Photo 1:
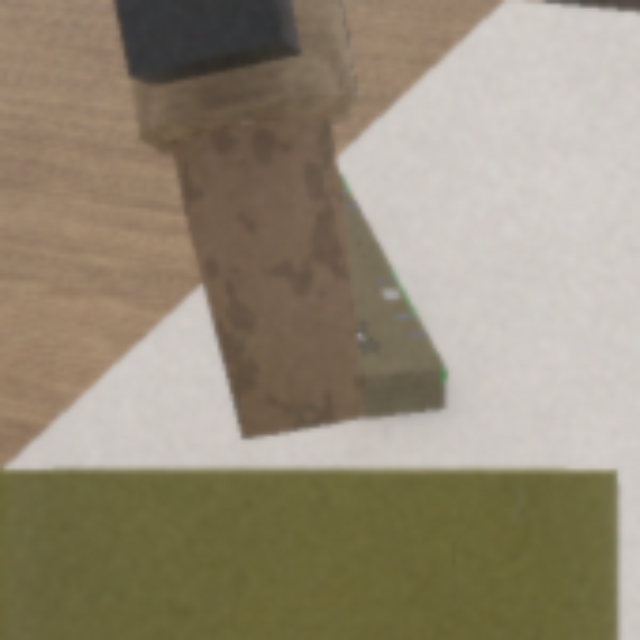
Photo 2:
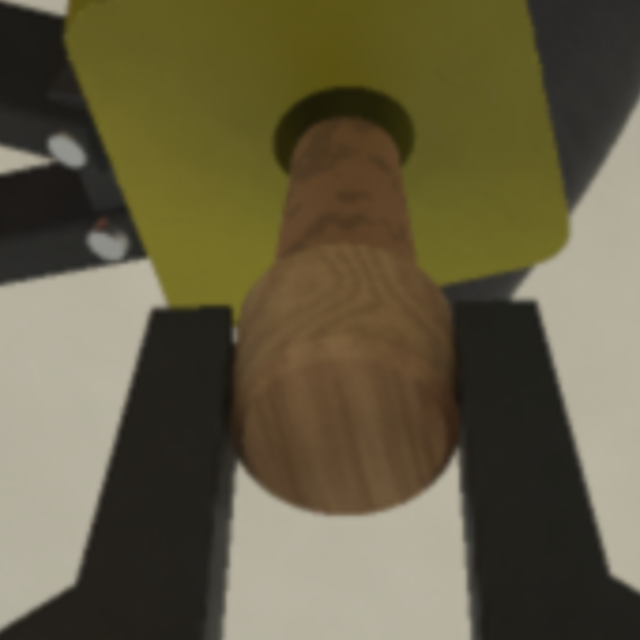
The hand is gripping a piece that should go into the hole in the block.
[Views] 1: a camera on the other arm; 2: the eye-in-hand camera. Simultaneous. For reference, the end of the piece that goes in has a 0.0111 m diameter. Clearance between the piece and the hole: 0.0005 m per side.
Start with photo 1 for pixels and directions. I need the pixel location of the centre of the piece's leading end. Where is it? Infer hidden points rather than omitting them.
[303, 428]
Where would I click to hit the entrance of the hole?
[306, 469]
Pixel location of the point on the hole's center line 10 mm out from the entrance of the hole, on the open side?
[306, 326]
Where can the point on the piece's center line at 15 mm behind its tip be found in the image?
[266, 216]
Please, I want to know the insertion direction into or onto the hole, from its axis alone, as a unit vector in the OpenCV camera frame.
[0.00, 1.00, -0.04]
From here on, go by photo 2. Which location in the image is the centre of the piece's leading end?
[345, 162]
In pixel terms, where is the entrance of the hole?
[343, 140]
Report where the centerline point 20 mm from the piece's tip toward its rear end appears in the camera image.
[345, 315]
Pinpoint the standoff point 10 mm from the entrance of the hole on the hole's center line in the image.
[354, 225]
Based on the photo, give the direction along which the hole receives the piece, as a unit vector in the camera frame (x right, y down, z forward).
[-0.08, -0.58, 0.81]
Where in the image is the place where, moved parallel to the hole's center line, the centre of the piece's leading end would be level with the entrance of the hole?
[343, 139]
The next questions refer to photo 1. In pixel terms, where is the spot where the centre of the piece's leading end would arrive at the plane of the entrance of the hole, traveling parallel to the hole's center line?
[303, 469]
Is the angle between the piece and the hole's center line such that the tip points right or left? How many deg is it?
10° right
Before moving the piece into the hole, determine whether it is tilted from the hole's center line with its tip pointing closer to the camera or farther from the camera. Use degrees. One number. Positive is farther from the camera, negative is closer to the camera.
3
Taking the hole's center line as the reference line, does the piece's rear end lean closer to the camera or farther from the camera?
closer
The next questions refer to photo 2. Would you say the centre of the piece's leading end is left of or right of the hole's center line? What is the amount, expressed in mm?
0.1 mm left
